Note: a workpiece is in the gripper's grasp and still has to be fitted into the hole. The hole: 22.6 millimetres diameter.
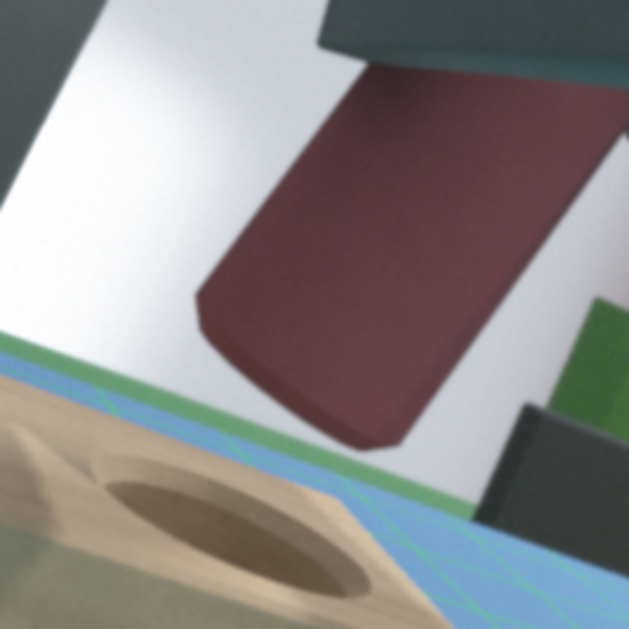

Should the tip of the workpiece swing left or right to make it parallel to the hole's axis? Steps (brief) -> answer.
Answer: Tip at (283, 388)
30 mm back along its center line: (490, 105)
If it were straight, that would be at (432, 70)
The difference has a component of 67.0 px right
At about 11.35 px/mm, that's 67.0 / 11.35 = 5.9 mm
Its upper end leans asin(5.9 / 30) = 11° that way, so its tip points left
Final answer: right

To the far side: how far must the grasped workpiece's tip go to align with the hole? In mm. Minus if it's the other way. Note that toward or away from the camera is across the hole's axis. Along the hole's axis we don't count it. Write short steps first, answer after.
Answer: Tip at (283, 388), hole at (232, 523)
Gap along the axis ≈ 11.8 mm
Pushed straight in, it lands at (221, 518)
Its miss has a component of 0.5 px to the near side
Scale that way ≈ 2.76 px/mm
Offset = 0.5 / 2.76 = 0.2 mm
Final answer: 0.2

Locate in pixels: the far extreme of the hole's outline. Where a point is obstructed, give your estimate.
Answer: (244, 497)

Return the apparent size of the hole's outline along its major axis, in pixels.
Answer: 266 px

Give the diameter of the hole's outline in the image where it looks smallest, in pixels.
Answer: 63 px

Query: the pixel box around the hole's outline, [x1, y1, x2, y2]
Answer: [109, 463, 353, 588]

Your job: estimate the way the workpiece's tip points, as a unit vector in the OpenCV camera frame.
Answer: [-0.59, 0.80, -0.13]

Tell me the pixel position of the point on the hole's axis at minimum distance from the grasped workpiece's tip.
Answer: (294, 392)
